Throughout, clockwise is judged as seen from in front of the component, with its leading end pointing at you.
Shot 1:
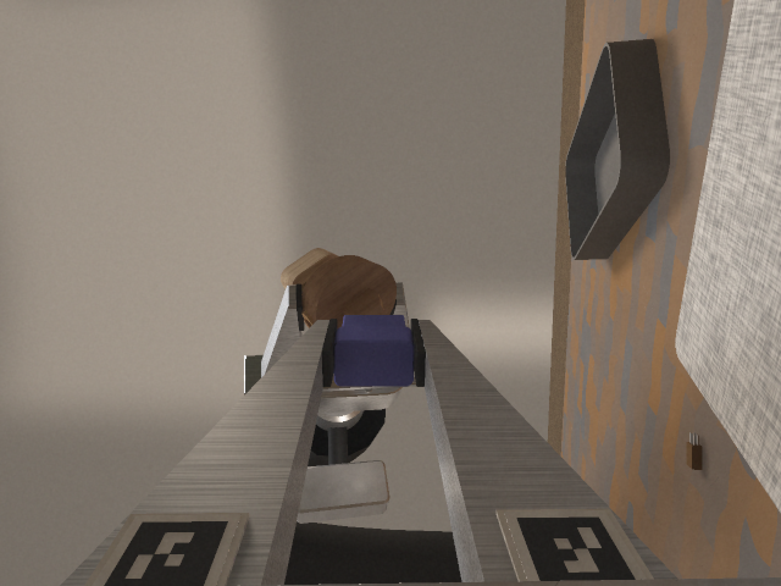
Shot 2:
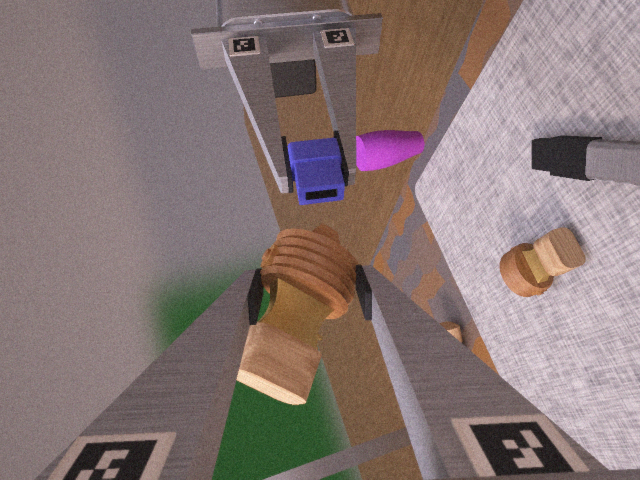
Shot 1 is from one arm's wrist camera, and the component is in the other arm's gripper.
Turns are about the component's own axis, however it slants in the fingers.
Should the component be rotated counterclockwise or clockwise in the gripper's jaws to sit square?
clockwise
